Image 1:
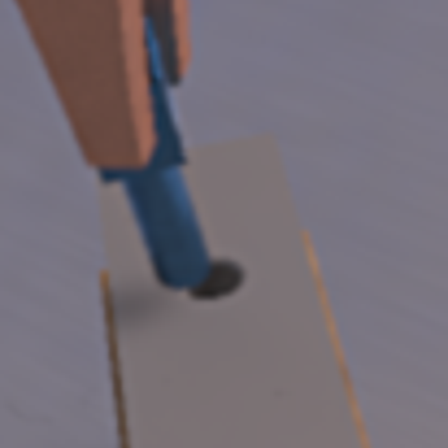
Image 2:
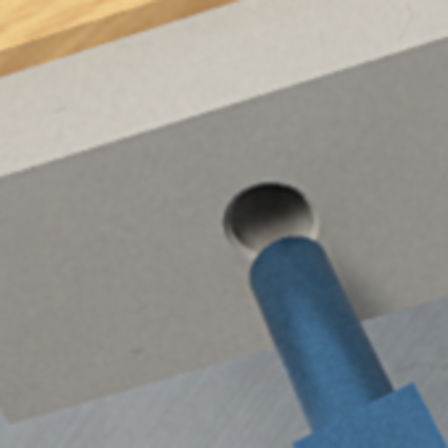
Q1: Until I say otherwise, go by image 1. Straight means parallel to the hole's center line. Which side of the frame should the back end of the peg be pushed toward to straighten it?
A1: Right
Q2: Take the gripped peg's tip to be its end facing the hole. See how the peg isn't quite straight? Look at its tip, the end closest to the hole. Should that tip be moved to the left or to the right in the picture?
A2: Left
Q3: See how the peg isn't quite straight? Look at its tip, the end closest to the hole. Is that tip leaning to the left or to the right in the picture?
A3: Right
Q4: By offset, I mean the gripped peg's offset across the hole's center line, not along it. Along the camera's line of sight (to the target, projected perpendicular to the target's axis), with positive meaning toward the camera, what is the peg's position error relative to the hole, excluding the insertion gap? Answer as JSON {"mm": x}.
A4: {"mm": 1}
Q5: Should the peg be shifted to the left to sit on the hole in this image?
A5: No
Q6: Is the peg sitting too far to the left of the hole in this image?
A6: Yes
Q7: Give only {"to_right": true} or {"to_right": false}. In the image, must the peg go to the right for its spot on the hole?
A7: {"to_right": true}
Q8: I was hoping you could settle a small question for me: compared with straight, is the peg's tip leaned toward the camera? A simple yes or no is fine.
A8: No
